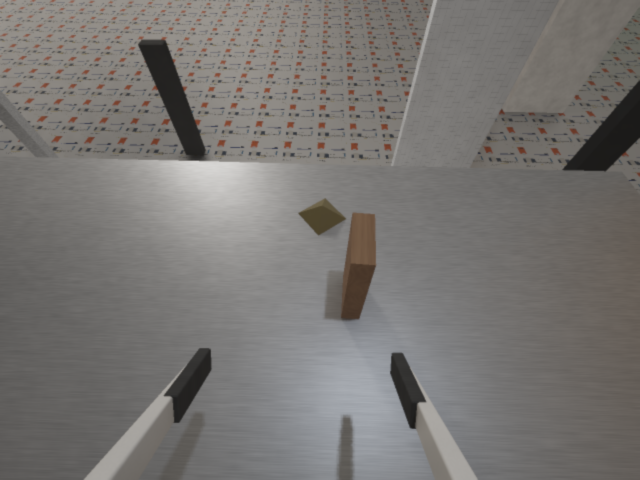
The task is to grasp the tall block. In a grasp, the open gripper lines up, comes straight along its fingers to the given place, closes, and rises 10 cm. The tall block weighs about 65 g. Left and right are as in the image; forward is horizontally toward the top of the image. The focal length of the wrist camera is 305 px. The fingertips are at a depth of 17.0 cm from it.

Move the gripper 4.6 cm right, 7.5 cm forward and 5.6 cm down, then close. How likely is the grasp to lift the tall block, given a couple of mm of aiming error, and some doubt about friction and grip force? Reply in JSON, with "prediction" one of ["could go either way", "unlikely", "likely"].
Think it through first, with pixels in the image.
Open fingertips: (302, 284) and (420, 286)
Their height above the table: 7.6 cm
Way in: clear.
The fingers overlap it by 0.7 cm from their tips.
Width at the pads: 1.8 cm
Once gripped, the pads press on it head-on.
Weight: about 65 g
Center of mass: (356, 271)
The pads can hold that.
Answer: {"prediction": "likely"}
